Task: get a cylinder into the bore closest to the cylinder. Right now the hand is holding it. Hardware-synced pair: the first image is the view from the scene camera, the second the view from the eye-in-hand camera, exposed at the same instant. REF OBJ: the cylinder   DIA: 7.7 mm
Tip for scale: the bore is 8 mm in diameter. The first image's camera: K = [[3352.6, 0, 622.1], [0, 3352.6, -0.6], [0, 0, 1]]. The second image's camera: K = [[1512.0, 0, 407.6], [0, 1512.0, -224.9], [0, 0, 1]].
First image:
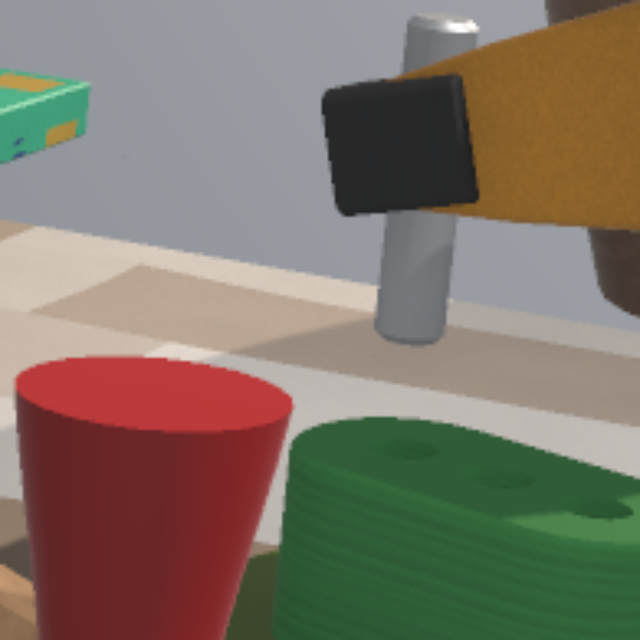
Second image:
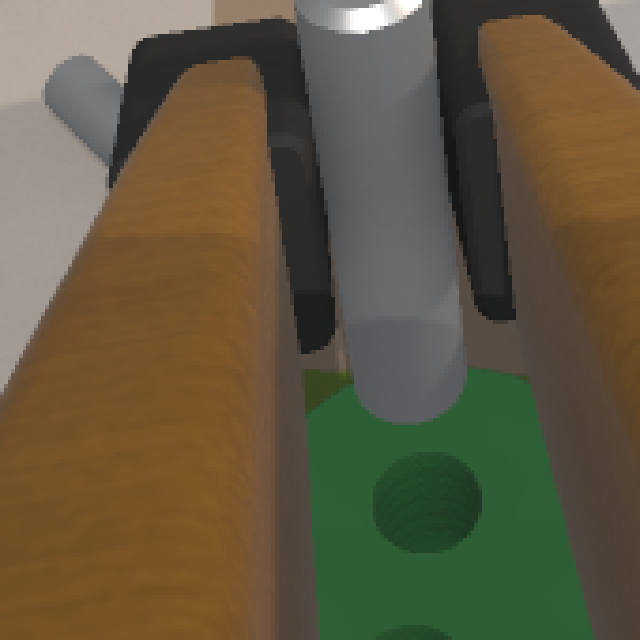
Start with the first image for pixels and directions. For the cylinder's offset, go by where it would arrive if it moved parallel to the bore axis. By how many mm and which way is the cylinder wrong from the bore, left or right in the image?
0.8 mm left
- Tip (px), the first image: (408, 338)
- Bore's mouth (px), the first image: (403, 448)
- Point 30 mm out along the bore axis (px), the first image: (433, 179)
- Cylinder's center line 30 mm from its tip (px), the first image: (438, 67)
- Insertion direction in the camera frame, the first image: [-0.12, 0.98, 0.13]
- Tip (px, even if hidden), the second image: (410, 382)
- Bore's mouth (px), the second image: (426, 501)
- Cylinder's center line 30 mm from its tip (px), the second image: (368, 48)
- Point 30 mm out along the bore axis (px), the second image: (389, 207)
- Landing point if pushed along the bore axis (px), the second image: (424, 490)
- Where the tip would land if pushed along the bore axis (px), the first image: (396, 447)
